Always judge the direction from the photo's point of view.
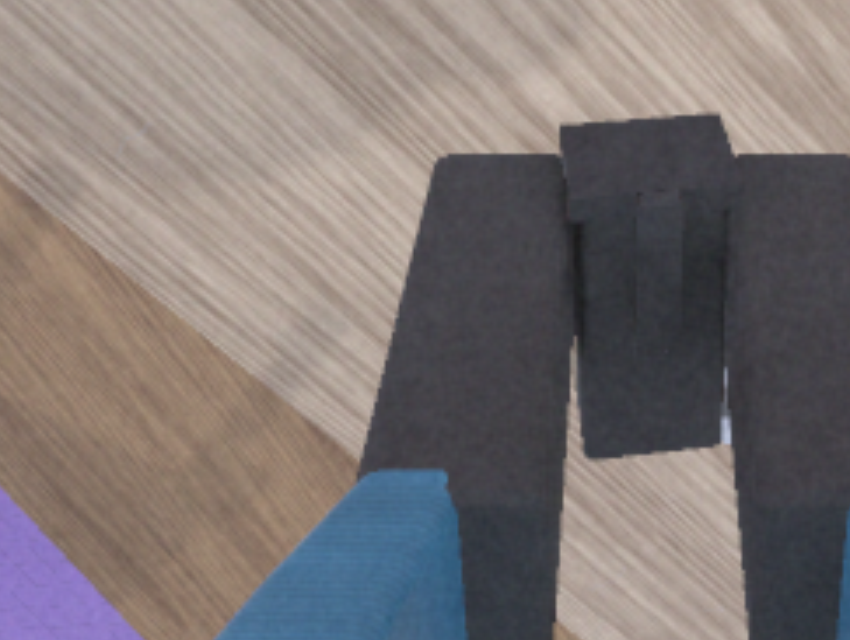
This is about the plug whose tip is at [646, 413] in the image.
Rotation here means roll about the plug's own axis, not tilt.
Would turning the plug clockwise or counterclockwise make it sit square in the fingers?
Clockwise
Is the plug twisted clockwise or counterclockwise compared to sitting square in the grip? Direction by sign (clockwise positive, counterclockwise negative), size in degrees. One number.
-8
